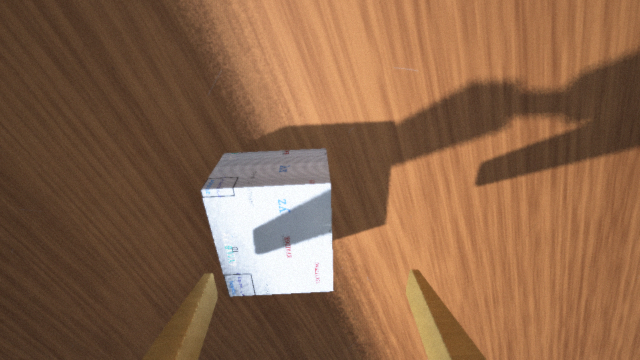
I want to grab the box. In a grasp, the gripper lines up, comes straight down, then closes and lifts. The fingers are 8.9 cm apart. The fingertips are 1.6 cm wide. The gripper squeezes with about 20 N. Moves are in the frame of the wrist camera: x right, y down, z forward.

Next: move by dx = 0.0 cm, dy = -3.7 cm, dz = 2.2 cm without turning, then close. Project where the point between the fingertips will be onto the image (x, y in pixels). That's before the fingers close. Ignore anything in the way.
(313, 199)

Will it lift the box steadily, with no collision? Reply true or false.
false
